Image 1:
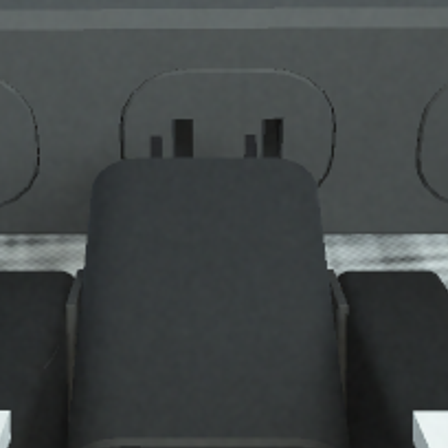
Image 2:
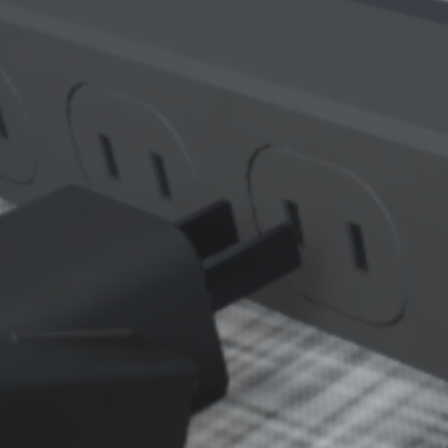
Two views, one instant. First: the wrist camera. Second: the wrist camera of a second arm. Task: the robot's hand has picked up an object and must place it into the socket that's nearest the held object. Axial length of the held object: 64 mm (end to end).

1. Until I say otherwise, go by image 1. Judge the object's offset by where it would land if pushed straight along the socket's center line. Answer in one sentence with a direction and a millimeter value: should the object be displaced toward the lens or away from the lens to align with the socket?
It should be displaced 3.2 mm away from the lens.
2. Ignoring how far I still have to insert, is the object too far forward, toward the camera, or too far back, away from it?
It's too far forward.
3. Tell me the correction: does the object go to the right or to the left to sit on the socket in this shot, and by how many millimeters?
To the right, 3.4 millimeters
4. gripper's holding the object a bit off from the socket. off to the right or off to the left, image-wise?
to the left
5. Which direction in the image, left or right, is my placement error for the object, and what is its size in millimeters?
Left, 3.4 mm
